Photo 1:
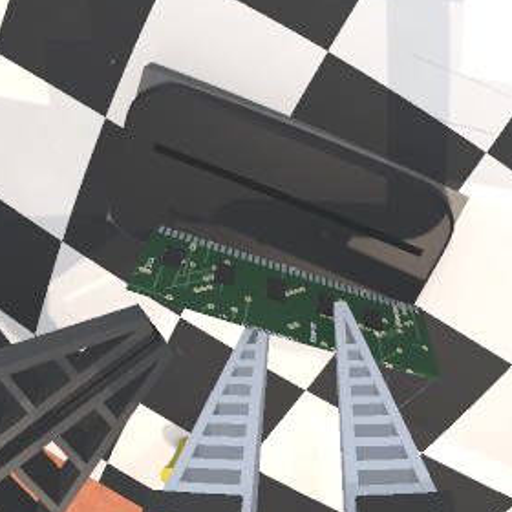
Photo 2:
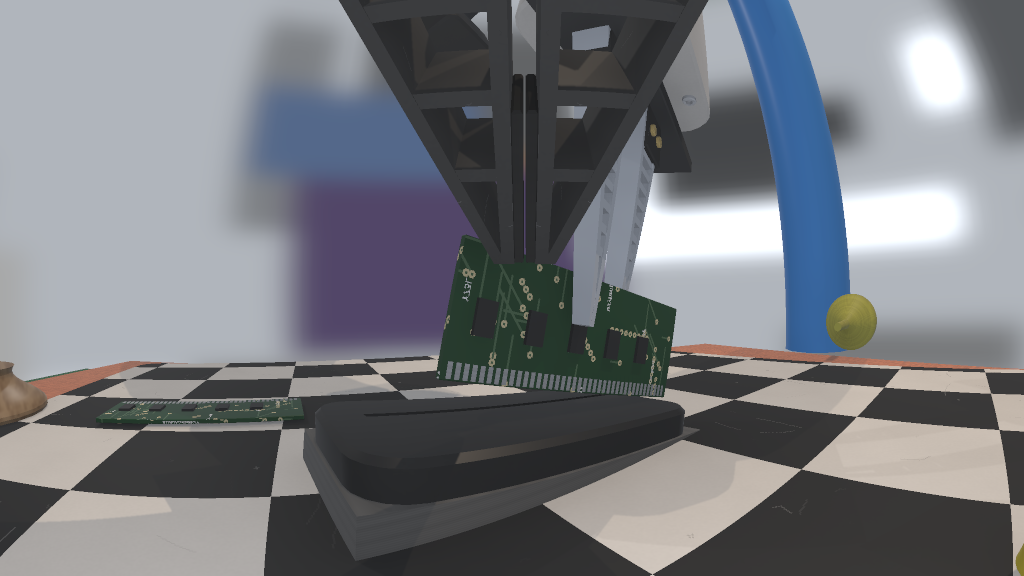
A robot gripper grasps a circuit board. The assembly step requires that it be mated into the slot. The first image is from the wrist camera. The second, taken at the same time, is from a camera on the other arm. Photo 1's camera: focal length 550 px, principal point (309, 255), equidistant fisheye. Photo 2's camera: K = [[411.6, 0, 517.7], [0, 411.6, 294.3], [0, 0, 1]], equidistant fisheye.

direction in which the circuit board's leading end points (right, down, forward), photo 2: [-0.17, 0.98, -0.12]
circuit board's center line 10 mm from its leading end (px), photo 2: (585, 355)
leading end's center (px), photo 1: (293, 269)
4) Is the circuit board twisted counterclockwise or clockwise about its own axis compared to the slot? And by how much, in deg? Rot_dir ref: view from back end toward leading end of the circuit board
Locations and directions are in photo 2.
0 degrees
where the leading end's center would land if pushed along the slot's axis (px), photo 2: (577, 413)
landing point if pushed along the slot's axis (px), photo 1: (296, 260)
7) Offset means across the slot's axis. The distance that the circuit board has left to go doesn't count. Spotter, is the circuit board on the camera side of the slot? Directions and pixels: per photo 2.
Yes
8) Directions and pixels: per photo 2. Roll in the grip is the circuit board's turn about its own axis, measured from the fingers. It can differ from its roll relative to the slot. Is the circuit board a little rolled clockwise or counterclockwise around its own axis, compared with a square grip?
clockwise
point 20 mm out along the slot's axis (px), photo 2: (513, 334)
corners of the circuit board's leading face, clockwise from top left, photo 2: (443, 379), (656, 396), (660, 397), (447, 380)
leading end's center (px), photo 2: (578, 392)
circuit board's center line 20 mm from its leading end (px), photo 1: (291, 312)
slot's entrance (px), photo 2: (510, 405)
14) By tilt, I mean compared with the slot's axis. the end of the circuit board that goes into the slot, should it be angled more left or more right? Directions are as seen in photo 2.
right
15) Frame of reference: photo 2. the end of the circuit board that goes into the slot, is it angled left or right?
left
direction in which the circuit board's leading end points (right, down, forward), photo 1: [0.00, -0.53, 0.85]
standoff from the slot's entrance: 6 mm
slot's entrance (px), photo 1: (287, 199)
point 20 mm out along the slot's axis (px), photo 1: (276, 228)
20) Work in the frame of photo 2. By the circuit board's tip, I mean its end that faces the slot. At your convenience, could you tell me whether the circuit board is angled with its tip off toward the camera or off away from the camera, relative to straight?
Toward
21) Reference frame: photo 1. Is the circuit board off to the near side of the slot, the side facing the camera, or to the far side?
far
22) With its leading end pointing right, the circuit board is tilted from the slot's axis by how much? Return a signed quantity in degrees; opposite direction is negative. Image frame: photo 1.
-7
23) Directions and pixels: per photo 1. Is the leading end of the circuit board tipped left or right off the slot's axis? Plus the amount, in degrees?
7 degrees left
